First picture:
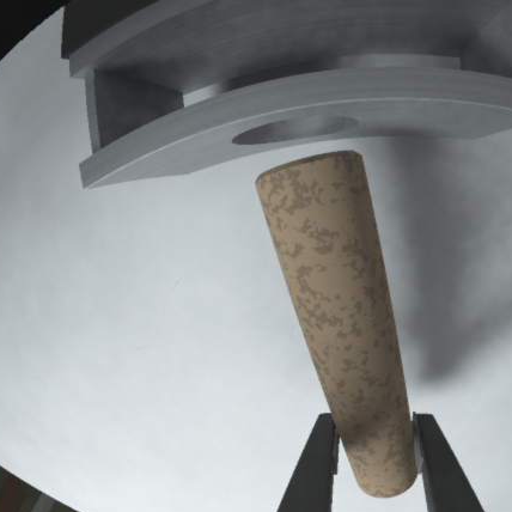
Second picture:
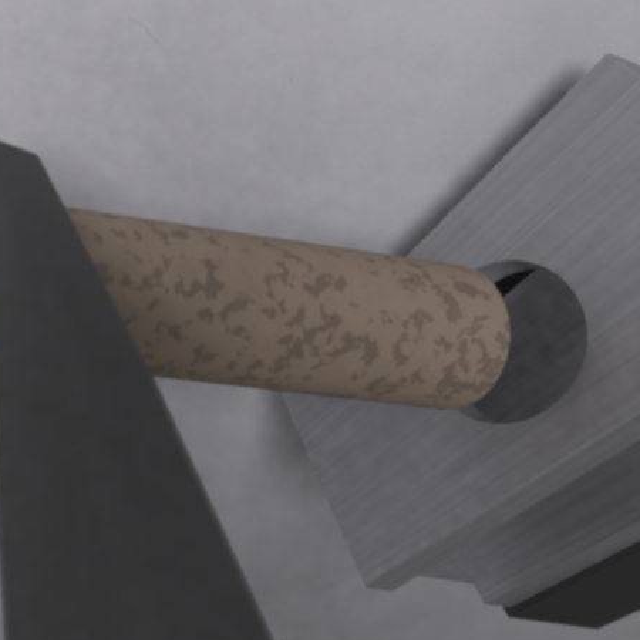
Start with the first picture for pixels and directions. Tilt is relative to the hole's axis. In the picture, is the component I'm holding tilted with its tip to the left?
Yes
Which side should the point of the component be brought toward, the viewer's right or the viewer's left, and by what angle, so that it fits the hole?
The viewer's right, 7°
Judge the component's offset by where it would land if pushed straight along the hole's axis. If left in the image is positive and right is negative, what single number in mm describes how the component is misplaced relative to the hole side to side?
-1.9 mm
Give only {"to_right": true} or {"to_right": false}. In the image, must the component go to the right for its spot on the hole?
{"to_right": false}
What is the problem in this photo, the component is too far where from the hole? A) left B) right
B
